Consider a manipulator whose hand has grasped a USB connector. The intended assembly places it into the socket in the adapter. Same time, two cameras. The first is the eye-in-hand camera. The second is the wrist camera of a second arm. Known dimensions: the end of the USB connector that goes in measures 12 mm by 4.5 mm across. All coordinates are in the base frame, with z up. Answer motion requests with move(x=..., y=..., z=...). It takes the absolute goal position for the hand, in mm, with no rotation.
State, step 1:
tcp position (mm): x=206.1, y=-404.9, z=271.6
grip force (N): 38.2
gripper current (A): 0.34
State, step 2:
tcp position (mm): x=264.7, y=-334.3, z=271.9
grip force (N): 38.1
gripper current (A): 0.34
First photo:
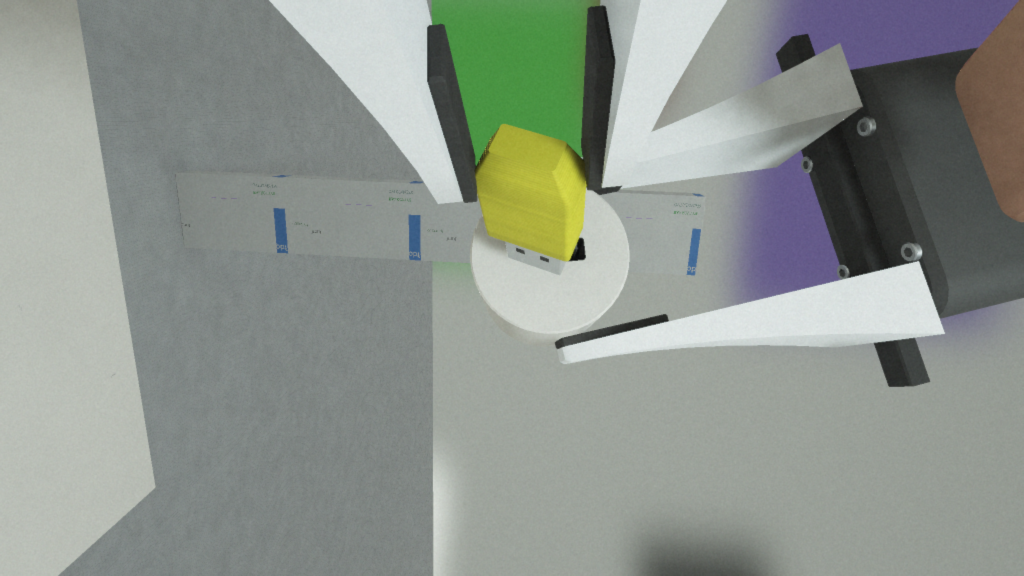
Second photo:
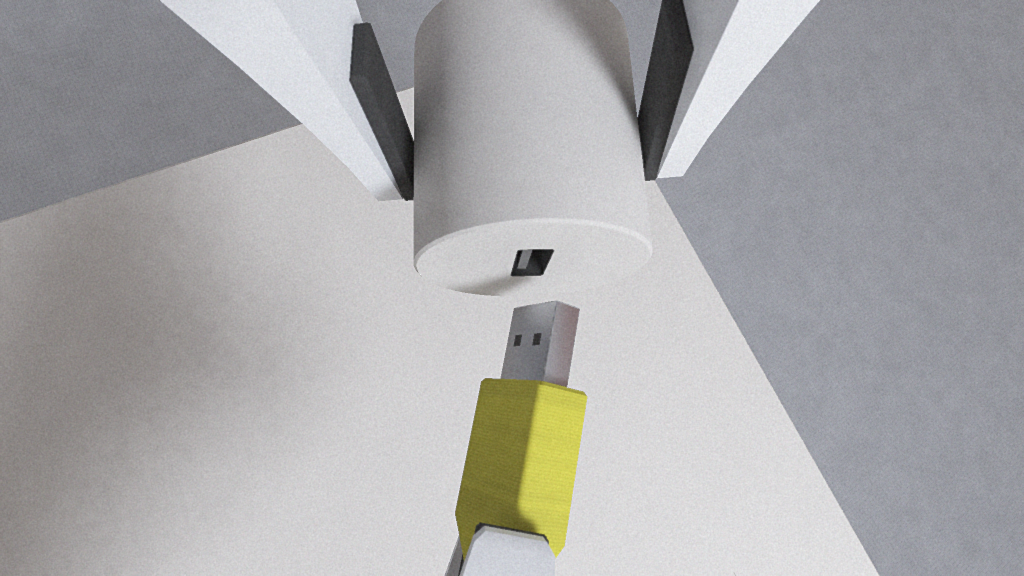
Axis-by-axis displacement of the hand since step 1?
x=58.6, y=70.6, z=0.3
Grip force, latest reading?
38.1 N
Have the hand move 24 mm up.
move(x=264.7, y=-334.3, z=295.9)
